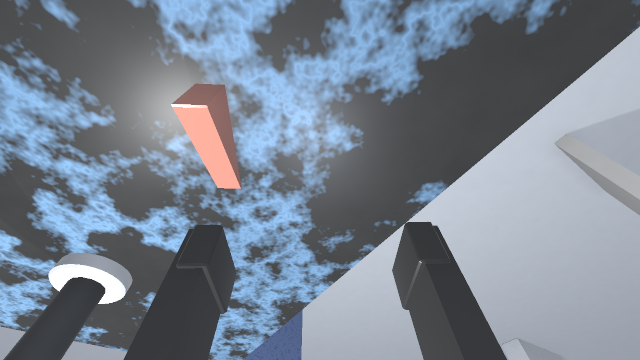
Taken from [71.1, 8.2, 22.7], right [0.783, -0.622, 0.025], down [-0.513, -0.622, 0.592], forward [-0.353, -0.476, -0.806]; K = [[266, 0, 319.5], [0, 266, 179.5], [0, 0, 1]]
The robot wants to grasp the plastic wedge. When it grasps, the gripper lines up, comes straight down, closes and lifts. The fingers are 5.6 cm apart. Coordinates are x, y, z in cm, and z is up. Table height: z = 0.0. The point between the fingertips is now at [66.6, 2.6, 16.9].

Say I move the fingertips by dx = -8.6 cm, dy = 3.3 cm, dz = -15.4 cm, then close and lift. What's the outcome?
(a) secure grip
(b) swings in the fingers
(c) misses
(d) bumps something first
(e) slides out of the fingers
a

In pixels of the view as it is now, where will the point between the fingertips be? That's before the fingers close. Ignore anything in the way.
[210, 129]

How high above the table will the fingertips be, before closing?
1.5 cm

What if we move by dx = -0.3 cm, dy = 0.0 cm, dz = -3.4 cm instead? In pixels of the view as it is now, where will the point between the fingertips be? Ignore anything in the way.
[309, 190]

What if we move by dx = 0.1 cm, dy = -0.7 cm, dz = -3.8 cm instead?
[325, 190]
